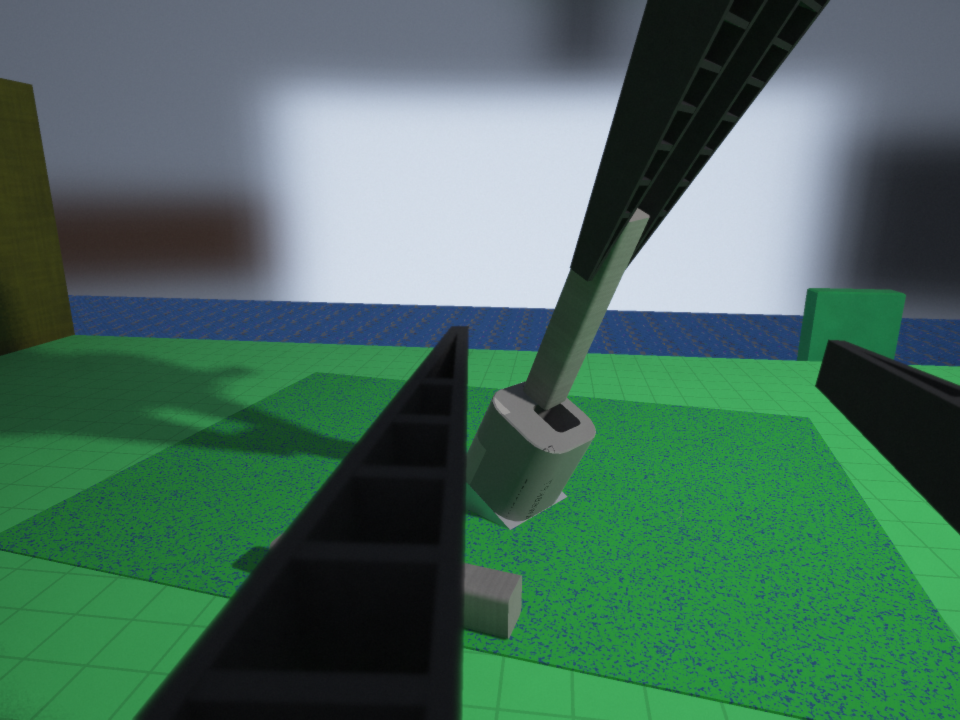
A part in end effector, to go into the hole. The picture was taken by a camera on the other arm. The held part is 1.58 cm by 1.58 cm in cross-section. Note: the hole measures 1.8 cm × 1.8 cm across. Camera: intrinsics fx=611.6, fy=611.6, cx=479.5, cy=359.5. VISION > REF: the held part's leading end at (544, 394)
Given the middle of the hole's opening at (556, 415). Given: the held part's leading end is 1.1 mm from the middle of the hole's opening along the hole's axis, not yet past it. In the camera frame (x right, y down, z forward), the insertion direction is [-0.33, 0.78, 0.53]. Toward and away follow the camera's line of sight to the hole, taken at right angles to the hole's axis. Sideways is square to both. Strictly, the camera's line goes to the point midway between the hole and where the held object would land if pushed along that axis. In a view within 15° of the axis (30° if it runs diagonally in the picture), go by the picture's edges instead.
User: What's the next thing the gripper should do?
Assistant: Swing the part's rear end 3.1° right and 5.9° to the far side, pivoting on its tip. Shift the part 9.4 mm right and 8.9 mm to the near side. Then guide it straight in.
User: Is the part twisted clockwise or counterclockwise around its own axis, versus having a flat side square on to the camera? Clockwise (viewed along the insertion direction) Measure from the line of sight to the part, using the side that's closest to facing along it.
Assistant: Clockwise
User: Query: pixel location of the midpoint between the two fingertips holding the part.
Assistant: (596, 271)
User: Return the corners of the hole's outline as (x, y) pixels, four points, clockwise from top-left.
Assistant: (530, 407), (554, 398), (583, 423), (559, 434)
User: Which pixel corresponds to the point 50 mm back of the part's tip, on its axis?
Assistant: (582, 306)
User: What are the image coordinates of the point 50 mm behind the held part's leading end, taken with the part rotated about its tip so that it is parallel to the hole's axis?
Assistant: (590, 304)
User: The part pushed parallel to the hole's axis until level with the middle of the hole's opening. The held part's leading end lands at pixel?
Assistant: (543, 396)
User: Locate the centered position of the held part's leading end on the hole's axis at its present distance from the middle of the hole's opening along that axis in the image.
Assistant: (557, 413)
